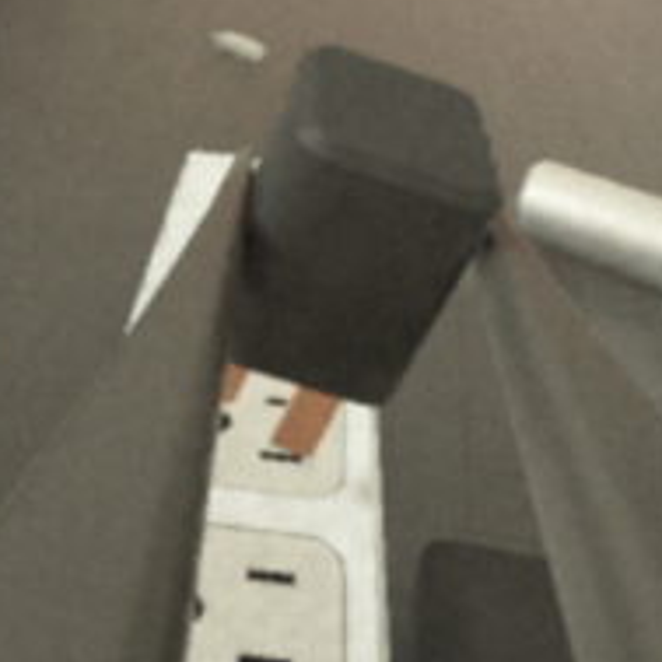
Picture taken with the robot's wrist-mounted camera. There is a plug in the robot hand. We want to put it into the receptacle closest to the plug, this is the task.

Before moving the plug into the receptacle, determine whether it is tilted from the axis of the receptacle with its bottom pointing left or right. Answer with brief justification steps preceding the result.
Bottom at (259, 404)
50 mm back along its center line: (391, 134)
If it were straight, that would be at (288, 92)
The difference has a component of 103.8 px right
At about 7.99 px/mm, that's 103.8 / 7.99 = 13.0 mm
Its top leans asin(13.0 / 50) = 15° that way, so its bottom points left
So: left
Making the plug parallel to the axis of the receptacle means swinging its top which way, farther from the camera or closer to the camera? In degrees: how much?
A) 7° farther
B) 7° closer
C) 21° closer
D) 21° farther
A
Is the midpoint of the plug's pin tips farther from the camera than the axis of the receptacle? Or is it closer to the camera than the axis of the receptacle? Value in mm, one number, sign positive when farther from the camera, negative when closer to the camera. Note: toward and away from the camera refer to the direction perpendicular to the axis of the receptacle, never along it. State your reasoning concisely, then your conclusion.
Bottom at (259, 404), receptacle at (252, 425)
Gap along the axis ≈ 14.6 mm
Pushed straight in, it lands at (252, 481)
Its miss has a component of 55.5 px closer to the camera
Scale that way ≈ 4.59 px/mm
Offset = 55.5 / 4.59 = 12.1 mm
So: -12.1
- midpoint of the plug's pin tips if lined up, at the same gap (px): (258, 352)
